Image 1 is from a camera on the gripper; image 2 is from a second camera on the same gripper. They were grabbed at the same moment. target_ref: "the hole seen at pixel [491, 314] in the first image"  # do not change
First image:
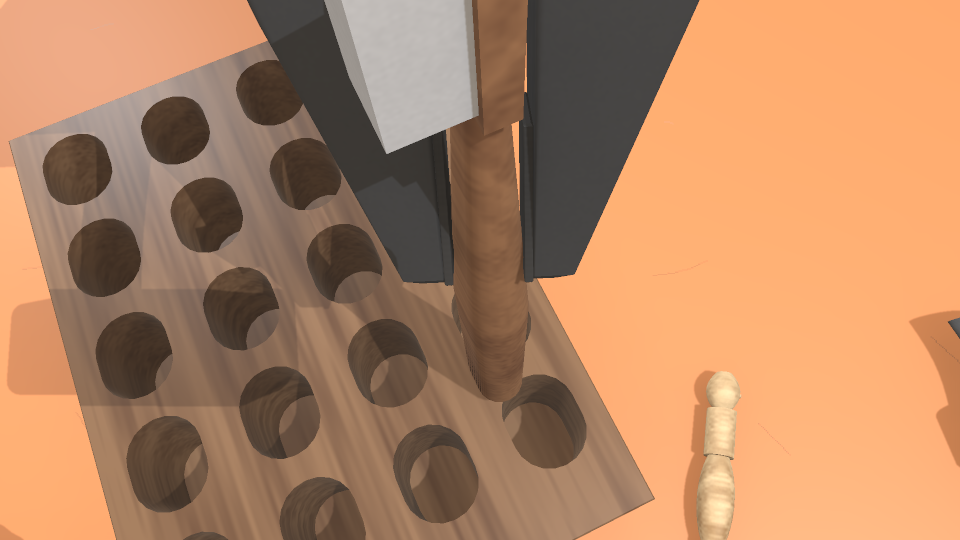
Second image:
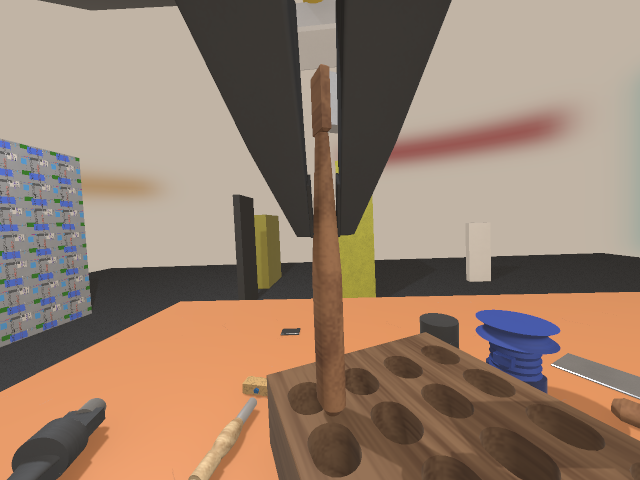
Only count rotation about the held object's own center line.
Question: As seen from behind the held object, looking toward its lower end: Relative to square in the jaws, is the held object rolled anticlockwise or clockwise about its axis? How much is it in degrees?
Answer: 23° anticlockwise
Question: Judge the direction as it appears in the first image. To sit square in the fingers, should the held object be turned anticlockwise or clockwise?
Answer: Clockwise
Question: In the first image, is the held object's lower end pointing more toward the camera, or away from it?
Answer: Away
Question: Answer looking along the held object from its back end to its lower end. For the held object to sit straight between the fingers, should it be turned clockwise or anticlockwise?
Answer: Clockwise
